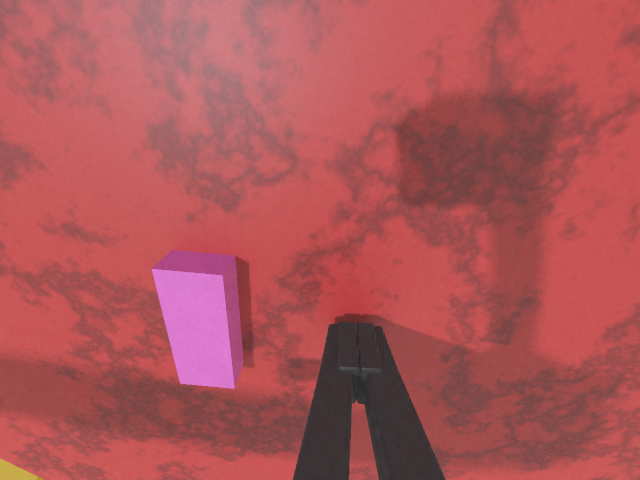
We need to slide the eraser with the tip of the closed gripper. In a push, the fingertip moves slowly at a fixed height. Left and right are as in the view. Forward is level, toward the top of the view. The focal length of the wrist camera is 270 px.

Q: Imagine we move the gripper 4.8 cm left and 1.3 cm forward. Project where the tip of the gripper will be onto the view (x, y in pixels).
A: [213, 306]

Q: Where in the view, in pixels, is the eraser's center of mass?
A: [205, 324]

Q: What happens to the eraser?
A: It slides, and turns counterclockwise by about 20° (seen from above).

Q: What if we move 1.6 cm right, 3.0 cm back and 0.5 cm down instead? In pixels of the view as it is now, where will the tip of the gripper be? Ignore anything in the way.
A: [388, 381]

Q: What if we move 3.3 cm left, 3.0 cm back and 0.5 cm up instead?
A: [267, 400]
